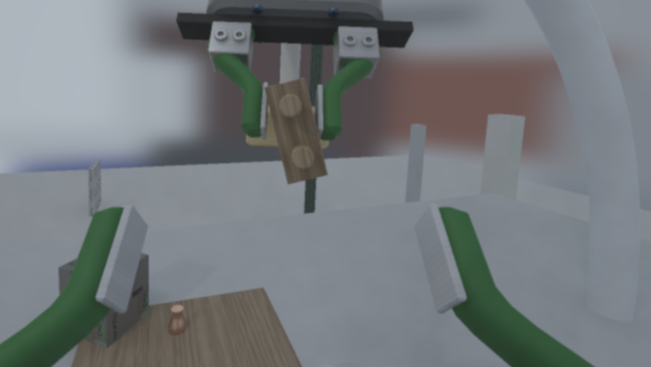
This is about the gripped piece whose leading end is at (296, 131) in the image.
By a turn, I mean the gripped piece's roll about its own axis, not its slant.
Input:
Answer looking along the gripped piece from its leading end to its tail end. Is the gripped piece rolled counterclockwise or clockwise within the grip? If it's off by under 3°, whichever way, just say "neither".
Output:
Counterclockwise
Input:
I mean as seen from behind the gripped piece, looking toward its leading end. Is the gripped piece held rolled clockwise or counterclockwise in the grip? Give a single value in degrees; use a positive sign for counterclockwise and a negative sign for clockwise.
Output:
-16
